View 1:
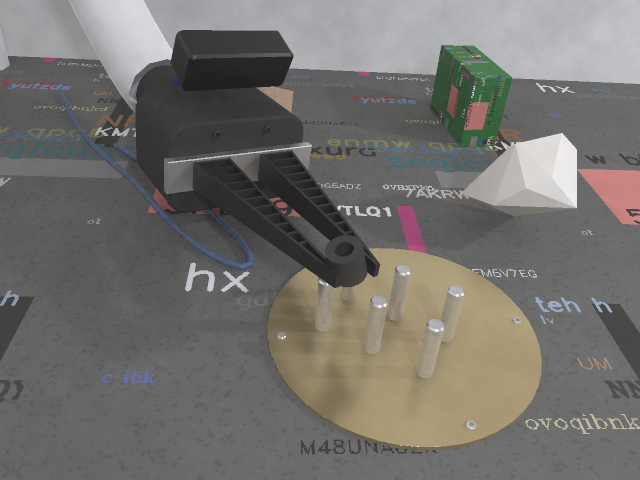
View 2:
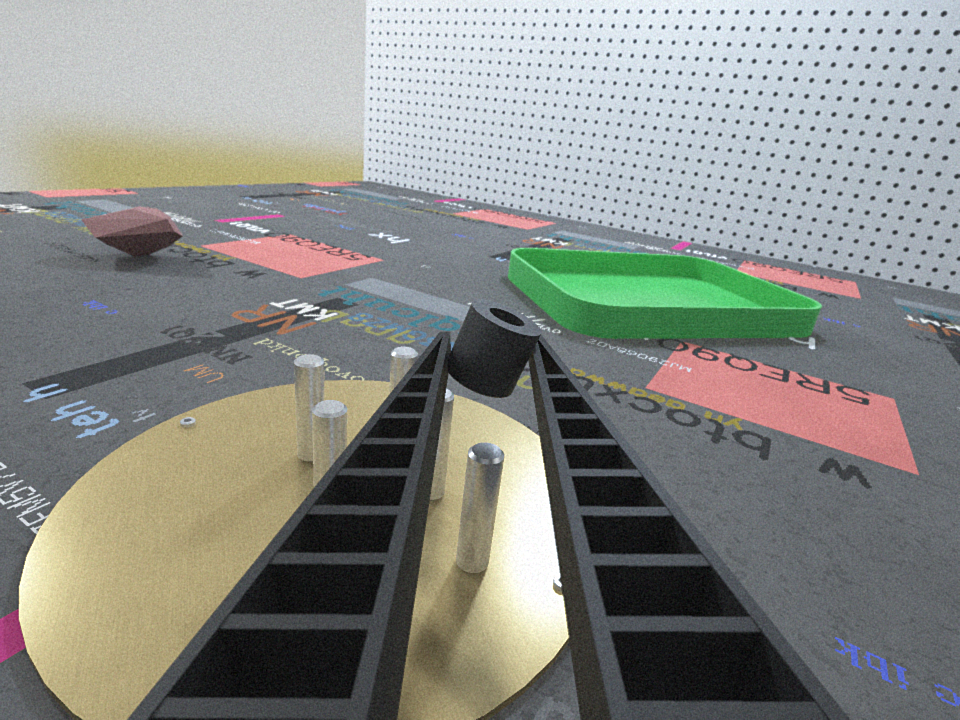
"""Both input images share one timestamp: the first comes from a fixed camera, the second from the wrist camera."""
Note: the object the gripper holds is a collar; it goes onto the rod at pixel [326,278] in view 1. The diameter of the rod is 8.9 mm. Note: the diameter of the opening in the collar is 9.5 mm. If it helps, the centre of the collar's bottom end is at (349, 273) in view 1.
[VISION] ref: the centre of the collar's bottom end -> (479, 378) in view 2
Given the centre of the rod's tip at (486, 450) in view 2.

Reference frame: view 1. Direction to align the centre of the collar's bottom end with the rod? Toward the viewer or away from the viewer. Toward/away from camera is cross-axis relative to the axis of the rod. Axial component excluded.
Away
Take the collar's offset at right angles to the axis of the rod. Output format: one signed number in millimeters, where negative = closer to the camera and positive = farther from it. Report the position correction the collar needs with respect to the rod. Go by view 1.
9
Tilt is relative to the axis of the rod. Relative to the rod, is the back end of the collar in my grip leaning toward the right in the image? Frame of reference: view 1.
No
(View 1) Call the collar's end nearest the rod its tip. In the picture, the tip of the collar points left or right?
right
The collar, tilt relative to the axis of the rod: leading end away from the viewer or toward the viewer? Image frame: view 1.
Away
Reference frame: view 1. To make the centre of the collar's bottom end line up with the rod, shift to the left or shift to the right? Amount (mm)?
Left, 11 mm
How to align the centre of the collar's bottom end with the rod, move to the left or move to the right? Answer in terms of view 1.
Left
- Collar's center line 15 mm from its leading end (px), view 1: (344, 253)
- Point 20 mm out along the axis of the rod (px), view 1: (329, 248)
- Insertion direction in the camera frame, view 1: [-0.06, 0.80, 0.59]
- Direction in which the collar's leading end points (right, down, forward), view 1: [0.17, 0.68, 0.71]
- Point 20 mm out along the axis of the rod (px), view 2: (496, 376)
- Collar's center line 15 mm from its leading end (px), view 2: (502, 327)
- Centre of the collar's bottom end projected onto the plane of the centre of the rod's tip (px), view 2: (474, 419)
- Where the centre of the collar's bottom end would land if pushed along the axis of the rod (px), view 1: (347, 291)
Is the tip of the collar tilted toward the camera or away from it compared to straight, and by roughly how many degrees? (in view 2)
Toward the camera, 2°
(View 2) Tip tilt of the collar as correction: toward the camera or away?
As correction, the tip should be tilted 2° away from the camera.
